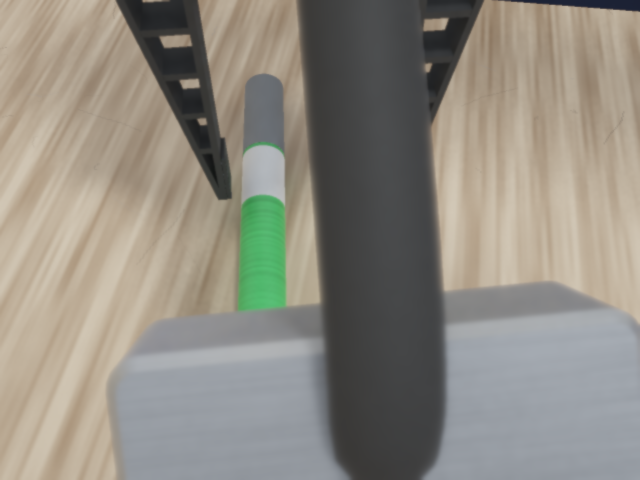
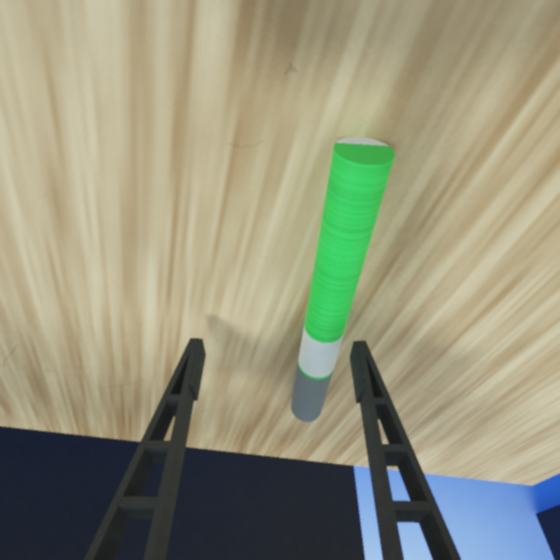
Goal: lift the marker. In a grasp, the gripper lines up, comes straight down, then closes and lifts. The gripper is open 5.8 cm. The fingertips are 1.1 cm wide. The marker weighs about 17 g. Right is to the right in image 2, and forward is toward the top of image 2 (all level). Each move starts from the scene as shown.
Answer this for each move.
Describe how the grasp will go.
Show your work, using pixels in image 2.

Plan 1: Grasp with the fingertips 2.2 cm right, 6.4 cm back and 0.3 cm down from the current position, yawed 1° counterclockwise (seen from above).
Open fingertips: [264, 416] and [376, 416]
Their height above the table: 1.2 cm
Way in: clear.
The fingers overlap it by 0.4 cm from their tips.
They meet a corner or a slope.
That's too steep for friction to hold.
Answer: It slips out of the fingers as they lift.

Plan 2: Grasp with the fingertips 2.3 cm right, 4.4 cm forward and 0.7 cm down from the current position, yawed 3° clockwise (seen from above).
Open fingertips: [258, 248] and [434, 257]
Their height above the table: 0.8 cm
Way in: clear.
The fingers overlap it by 0.8 cm from their tips.
Width at the pads: 1.5 cm
Once gripped, the pads press on it about 5° from head-on.
Weight: about 17 g
Center of mass: [325, 321], 3.5 cm horizontally from the middle of where it's gripped
The pads can hold that.
Answer: It's held firmly, and lifts cleanly.

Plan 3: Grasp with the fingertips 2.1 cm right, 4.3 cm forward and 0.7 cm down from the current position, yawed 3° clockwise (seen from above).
Open fingertips: [254, 250] and [429, 259]
Their height above the table: 0.8 cm
Way in: clear.
The fingers overlap it by 0.8 cm from their tips.
Width at the pads: 1.5 cm
Once gripped, the pads press on it about 5° from head-on.
Weight: about 17 g
Center of mass: [325, 321], 3.4 cm horizontally from the middle of where it's gripped
The pads can hold that.
Answer: It's held firmly, and lifts cleanly.

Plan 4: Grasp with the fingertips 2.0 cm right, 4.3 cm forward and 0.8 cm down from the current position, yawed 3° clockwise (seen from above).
Open fingertips: [251, 246] and [425, 255]
Their height above the table: 0.7 cm
Way in: clear.
The fingers overlap it by 1.0 cm from their tips.
Width at the pads: 1.5 cm
Once gripped, the pads press on it head-on.
Weight: about 17 g
Center of mass: [325, 321], 3.5 cm horizontally from the middle of where it's gripped
The pads can hold that.
Answer: It's held firmly, and lifts cleanly.

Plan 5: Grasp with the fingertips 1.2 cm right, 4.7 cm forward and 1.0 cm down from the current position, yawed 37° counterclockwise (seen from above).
Open fingertips: [245, 273] and [397, 191]
Their height above the table: 0.4 cm
Way in: clear.
The fingers overlap it by 1.2 cm from their tips.
Width at the pads: 2.4 cm
Once gripped, the pads press on it head-on.
Weight: about 17 g
Center of mass: [325, 321], 4.5 cm horizontally from the middle of where it's gripped
The pads can hold that.
Answer: It's held firmly, and lifts cleanly.
